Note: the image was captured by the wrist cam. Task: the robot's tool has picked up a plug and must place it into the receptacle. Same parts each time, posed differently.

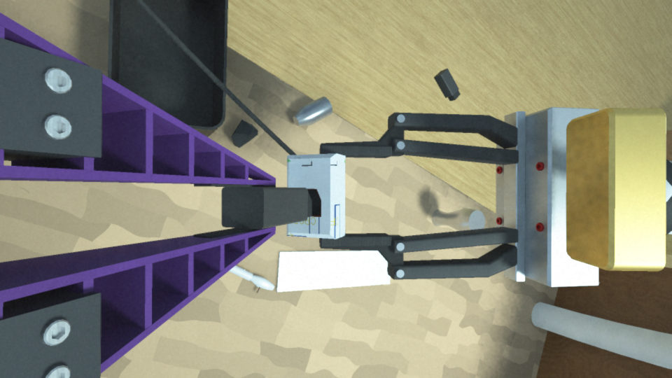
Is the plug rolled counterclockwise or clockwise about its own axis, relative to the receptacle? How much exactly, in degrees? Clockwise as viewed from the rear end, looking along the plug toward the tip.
0.0°
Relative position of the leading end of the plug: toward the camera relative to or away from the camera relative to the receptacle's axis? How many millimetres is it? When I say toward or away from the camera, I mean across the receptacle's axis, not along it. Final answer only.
0.0 mm
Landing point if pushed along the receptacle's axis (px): [306, 202]

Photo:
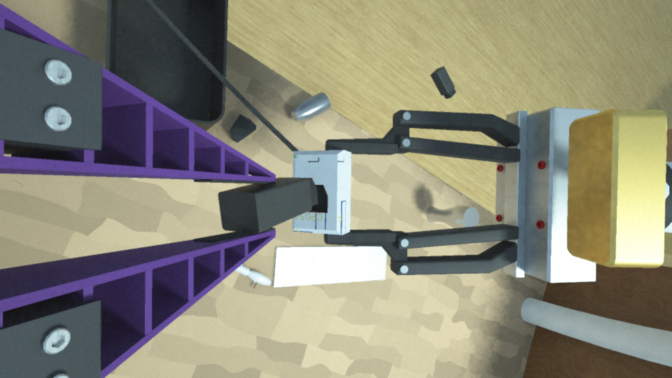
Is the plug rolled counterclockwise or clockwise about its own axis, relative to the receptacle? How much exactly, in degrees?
0.8° counterclockwise
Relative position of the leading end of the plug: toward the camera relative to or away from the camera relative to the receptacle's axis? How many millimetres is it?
0.7 mm toward
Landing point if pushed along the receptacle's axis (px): [313, 190]

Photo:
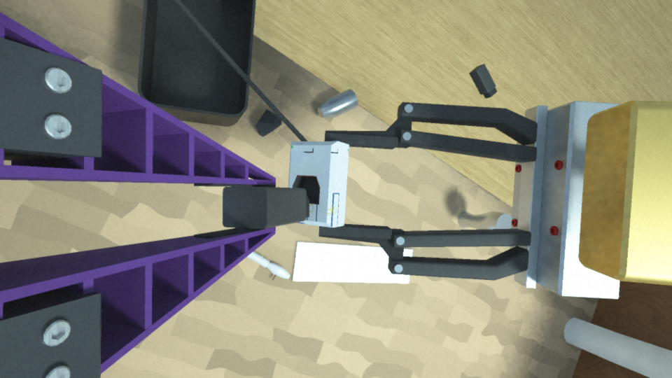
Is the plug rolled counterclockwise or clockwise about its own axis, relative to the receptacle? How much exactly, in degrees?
3.2° counterclockwise
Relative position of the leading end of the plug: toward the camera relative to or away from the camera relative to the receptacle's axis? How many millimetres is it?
0.7 mm away
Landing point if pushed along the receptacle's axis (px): [304, 203]
